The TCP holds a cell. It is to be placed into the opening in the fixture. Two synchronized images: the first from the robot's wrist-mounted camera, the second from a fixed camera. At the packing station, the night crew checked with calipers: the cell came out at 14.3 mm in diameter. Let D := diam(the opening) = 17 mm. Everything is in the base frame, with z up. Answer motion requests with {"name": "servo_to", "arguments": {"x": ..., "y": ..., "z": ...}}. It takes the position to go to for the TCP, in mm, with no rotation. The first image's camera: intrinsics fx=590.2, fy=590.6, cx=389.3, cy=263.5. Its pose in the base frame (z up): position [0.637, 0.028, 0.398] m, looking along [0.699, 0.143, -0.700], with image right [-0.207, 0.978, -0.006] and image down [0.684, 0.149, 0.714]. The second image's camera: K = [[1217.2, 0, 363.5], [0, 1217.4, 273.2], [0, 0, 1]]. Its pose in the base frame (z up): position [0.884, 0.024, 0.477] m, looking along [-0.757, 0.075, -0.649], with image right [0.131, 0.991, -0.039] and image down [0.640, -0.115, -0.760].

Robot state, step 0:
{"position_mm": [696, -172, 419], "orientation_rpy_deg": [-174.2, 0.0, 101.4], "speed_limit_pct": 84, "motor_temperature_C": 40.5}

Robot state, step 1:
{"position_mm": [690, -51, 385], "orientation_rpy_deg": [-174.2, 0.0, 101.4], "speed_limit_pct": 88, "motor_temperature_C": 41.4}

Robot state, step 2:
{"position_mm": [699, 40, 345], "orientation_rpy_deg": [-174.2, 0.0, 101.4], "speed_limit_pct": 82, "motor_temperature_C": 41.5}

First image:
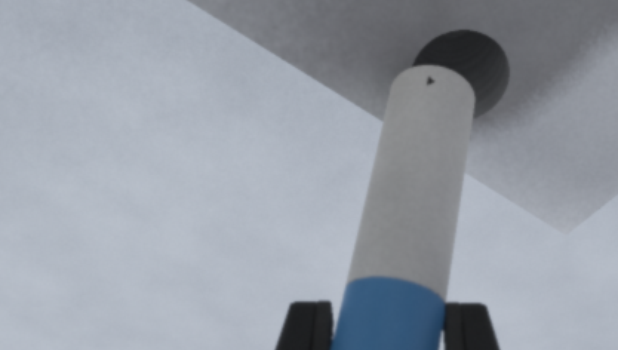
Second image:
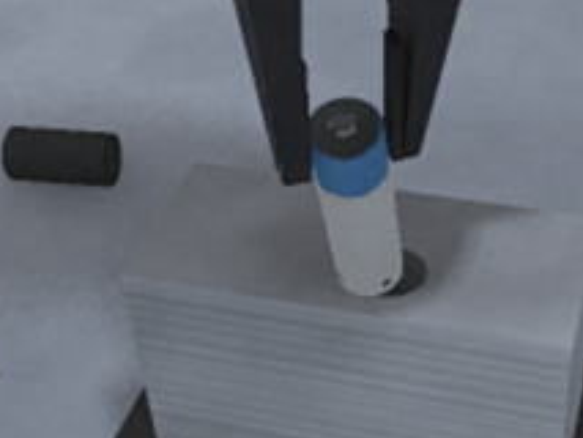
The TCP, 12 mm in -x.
{"name": "servo_to", "arguments": {"x": 687, "y": 40, "z": 345}}
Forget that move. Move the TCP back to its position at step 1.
{"name": "servo_to", "arguments": {"x": 690, "y": -51, "z": 385}}
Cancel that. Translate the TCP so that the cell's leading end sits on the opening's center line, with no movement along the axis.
{"name": "servo_to", "arguments": {"x": 697, "y": 44, "z": 345}}
